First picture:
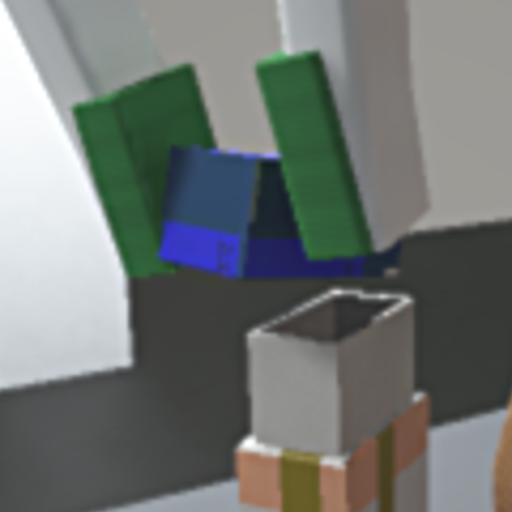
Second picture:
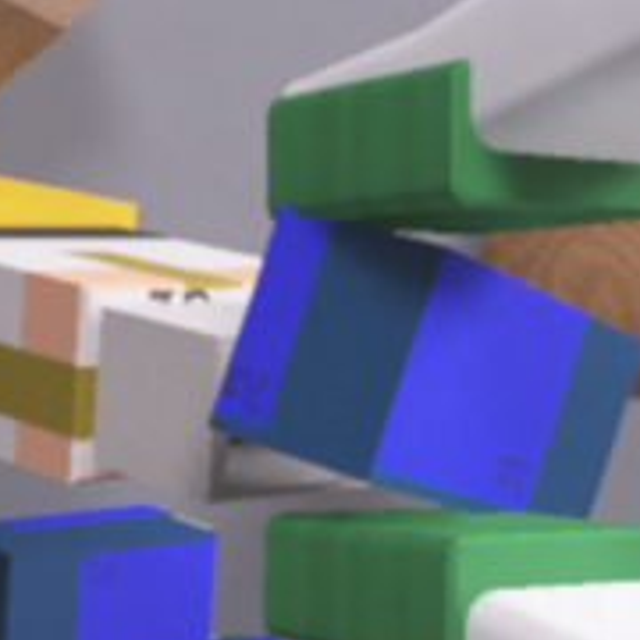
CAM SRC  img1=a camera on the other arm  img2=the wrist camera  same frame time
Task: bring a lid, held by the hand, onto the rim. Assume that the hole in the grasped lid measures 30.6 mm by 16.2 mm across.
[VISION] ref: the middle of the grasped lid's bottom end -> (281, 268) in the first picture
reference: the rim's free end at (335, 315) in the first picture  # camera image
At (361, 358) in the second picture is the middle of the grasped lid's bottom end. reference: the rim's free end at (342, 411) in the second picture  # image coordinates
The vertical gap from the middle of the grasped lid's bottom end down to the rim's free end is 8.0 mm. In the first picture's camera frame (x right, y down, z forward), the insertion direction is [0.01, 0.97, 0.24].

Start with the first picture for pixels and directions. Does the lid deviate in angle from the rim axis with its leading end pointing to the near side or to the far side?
near side

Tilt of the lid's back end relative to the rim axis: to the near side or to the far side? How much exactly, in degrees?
6° to the far side

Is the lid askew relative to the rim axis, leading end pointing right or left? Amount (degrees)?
8° left

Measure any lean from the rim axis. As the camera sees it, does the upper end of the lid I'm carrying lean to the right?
Yes

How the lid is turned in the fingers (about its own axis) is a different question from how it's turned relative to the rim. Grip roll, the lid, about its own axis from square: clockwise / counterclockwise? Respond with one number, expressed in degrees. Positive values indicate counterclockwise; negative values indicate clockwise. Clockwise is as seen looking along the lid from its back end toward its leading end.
-12

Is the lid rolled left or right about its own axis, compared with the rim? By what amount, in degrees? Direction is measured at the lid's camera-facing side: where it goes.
17° left

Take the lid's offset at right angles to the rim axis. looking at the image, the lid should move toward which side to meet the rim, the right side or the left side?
the right side

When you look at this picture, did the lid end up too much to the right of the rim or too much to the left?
left

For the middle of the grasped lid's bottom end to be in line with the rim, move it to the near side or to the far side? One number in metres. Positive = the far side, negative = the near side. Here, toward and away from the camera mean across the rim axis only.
0.0019

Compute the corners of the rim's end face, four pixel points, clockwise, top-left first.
(247, 333), (334, 290), (414, 298), (337, 344)

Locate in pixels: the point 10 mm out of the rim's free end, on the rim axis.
(334, 251)

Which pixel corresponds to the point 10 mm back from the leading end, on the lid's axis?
(288, 203)

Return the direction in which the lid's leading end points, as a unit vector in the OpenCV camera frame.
[-0.13, 0.98, 0.13]

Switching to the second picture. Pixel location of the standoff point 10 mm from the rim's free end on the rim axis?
(417, 432)

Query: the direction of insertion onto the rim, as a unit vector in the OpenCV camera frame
[-0.72, -0.19, 0.67]

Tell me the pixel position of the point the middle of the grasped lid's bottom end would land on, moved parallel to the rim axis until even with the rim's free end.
(300, 343)

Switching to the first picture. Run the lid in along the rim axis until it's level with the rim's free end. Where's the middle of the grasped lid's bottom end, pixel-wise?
(282, 319)

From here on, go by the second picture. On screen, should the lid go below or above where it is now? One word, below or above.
below

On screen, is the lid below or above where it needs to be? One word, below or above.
above

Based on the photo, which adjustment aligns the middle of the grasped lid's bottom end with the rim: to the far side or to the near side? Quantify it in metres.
0.0069 m to the far side

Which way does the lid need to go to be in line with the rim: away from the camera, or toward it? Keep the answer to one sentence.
It needs to go away from the camera.
